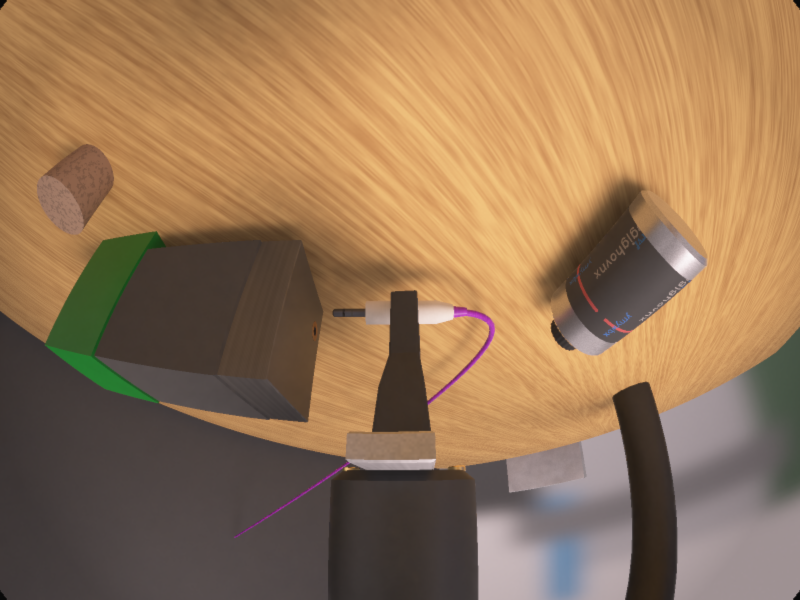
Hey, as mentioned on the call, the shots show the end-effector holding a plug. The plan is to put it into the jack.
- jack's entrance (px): (314, 331)
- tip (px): (333, 312)
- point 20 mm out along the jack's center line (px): (360, 332)
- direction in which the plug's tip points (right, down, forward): [-1.00, 0.01, -0.02]
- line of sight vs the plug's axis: 79 degrees
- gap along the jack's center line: 9 mm
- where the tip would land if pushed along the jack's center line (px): (313, 312)
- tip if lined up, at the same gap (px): (334, 331)
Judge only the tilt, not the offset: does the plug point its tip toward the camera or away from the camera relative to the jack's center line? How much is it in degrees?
0 degrees
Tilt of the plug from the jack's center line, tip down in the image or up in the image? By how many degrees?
1 degree down
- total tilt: 1 degree
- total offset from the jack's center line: 8 mm
